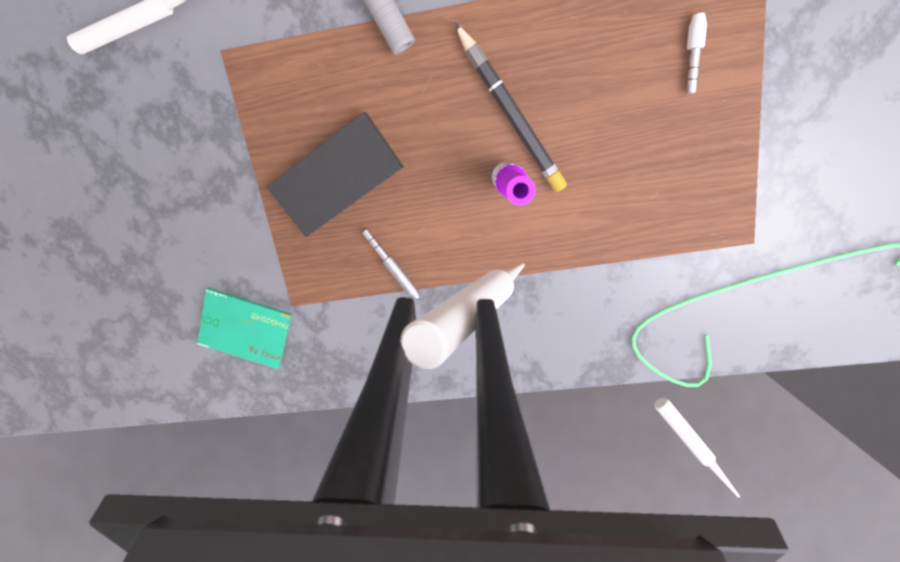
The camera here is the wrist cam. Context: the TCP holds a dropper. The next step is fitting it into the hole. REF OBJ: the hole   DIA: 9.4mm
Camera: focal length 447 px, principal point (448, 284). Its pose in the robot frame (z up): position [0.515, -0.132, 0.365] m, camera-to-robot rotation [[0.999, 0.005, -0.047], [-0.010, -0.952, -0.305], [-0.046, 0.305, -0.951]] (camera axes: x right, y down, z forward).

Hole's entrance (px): (520, 190)
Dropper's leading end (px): (523, 264)
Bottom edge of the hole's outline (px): (520, 199)

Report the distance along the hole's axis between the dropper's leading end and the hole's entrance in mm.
Unclear from nearly end-on: probably 7 to 34 mm. A look from the side would settle it.
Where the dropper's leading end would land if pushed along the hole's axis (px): (518, 253)
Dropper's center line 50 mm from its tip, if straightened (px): (536, 295)
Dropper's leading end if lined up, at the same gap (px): (526, 195)

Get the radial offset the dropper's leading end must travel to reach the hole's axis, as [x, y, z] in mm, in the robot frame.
[0.1, 36.2, 0.0]

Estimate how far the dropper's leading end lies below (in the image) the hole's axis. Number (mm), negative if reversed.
36.2

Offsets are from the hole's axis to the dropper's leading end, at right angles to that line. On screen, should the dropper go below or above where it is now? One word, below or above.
above

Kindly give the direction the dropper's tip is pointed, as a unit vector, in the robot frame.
[0.30, -0.09, -0.95]

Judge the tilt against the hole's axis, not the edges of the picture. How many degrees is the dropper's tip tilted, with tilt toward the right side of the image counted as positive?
18°

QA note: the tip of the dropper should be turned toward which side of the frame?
Left

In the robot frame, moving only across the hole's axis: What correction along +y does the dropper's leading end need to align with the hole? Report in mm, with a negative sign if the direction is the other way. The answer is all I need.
36.2

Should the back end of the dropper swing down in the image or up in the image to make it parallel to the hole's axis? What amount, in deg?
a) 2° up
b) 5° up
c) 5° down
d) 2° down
c
